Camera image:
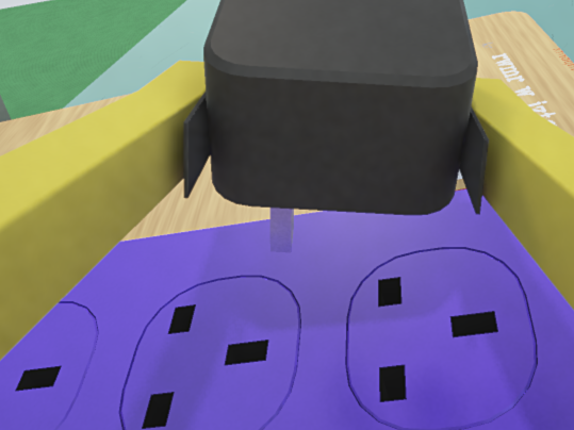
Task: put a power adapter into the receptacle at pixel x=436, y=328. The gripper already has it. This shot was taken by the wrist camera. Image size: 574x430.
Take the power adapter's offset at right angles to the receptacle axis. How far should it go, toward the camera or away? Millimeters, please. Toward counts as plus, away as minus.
+20.3 mm
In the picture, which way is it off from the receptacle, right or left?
left
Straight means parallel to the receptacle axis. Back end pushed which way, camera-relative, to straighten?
Away from the camera.
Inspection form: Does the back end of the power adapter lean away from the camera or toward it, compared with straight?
The back end leans 3.9° toward the camera.
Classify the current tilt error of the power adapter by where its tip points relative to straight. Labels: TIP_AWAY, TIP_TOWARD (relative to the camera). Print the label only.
TIP_AWAY
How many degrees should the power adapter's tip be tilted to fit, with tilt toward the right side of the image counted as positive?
15.5°
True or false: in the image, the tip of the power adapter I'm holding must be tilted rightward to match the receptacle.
True
